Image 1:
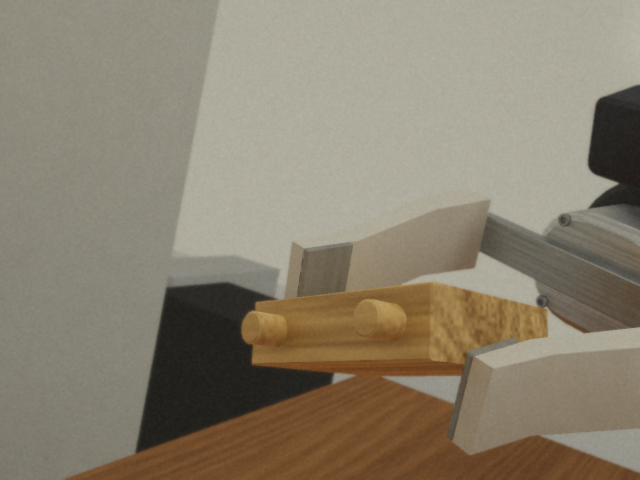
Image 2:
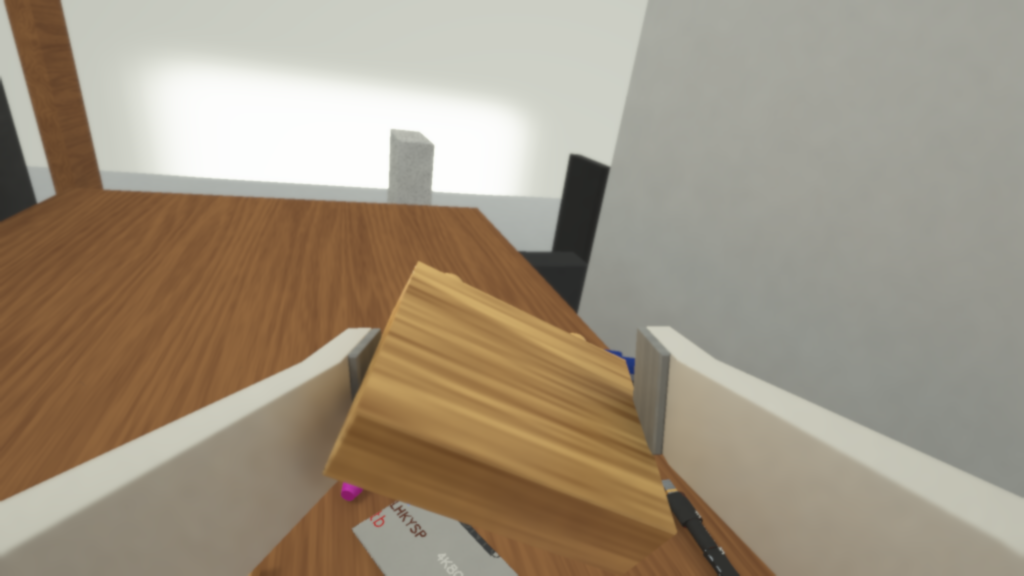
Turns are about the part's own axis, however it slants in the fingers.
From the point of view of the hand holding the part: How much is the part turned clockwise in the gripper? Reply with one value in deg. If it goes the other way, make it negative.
29.3
